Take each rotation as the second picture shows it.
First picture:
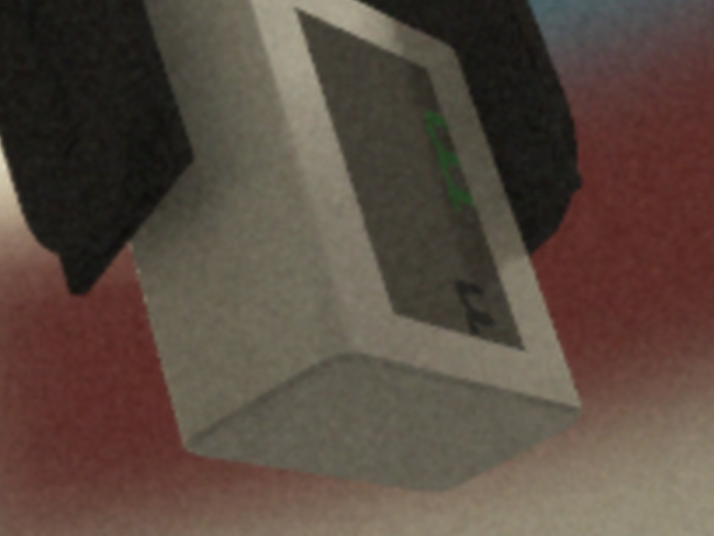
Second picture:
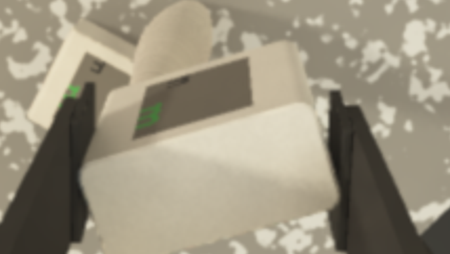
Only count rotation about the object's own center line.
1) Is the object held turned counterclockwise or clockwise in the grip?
counterclockwise

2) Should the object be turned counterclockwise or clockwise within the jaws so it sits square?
clockwise
